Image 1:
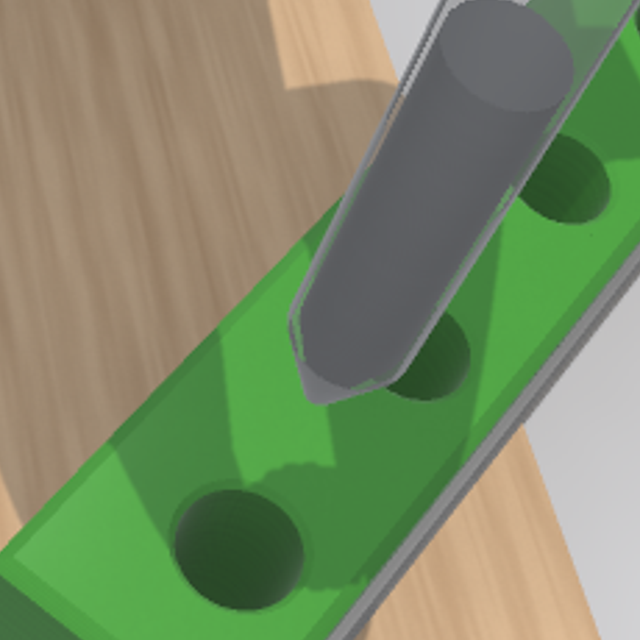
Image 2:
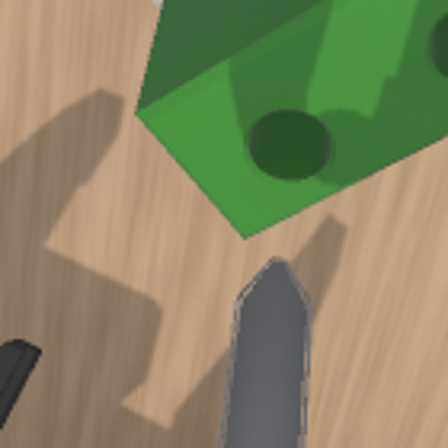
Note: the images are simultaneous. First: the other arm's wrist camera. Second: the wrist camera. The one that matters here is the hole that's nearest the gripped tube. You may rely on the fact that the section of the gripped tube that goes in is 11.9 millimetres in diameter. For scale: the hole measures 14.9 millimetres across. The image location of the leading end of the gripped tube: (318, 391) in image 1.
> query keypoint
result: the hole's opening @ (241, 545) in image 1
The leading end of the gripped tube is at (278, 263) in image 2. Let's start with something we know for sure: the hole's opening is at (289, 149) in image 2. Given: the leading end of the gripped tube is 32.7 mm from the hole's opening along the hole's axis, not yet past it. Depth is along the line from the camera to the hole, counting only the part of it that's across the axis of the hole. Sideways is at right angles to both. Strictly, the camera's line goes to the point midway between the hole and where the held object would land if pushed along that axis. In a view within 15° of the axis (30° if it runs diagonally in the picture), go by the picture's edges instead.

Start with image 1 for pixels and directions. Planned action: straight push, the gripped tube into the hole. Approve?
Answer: Yes. It's lined up and straight, so guide it straight in.
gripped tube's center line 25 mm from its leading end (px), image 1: (402, 240)
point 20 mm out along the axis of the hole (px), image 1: (289, 463)
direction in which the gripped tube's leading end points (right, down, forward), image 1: [-0.28, 0.41, 0.87]
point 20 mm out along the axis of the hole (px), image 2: (283, 219)
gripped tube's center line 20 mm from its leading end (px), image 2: (270, 351)
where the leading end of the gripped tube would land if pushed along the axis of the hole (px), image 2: (288, 143)
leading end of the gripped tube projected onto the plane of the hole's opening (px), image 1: (236, 537)
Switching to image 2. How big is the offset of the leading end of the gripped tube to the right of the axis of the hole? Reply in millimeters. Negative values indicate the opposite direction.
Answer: -0.3
